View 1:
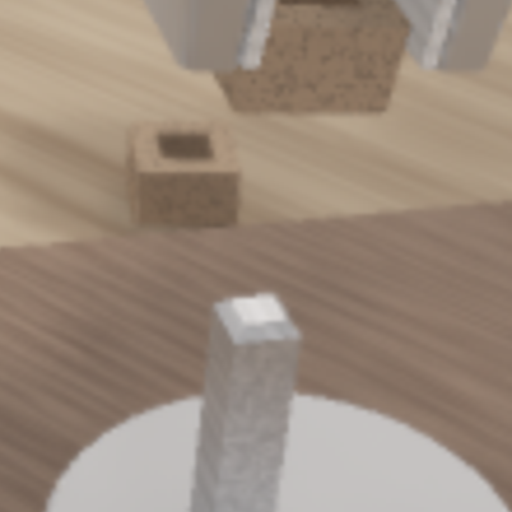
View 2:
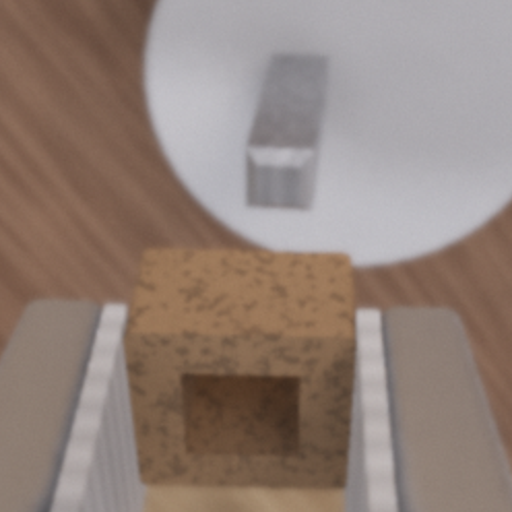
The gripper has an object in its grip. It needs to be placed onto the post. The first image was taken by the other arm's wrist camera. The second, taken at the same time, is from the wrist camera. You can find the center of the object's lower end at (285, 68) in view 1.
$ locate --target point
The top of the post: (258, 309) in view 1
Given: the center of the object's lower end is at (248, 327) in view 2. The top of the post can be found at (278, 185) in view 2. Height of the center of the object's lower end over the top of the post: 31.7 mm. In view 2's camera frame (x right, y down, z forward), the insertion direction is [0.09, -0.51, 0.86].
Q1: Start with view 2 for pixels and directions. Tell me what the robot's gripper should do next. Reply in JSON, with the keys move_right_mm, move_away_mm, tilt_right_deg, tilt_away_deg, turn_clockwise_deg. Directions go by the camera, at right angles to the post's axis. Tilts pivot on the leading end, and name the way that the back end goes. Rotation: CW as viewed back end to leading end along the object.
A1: {"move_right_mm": 0.1, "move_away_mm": 1.7, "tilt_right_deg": -5, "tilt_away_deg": -5, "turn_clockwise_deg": 0}
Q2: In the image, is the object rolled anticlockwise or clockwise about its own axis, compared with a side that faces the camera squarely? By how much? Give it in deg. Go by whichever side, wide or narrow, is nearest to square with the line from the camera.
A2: anticlockwise, 4°
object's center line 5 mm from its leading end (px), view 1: (294, 31)
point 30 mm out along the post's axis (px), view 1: (287, 89)
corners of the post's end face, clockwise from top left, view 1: (230, 299), (271, 295), (286, 319), (244, 324)
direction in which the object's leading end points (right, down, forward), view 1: [-0.21, 0.82, 0.53]
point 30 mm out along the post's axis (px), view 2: (249, 330)
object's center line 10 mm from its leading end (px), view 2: (242, 406)
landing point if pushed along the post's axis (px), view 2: (279, 172)
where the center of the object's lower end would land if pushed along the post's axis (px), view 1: (254, 301)
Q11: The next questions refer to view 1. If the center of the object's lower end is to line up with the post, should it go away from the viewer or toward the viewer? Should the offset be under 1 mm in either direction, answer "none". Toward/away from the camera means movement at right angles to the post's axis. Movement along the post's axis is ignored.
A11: toward
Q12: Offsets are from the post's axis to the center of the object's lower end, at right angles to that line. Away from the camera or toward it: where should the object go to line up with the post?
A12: Toward it
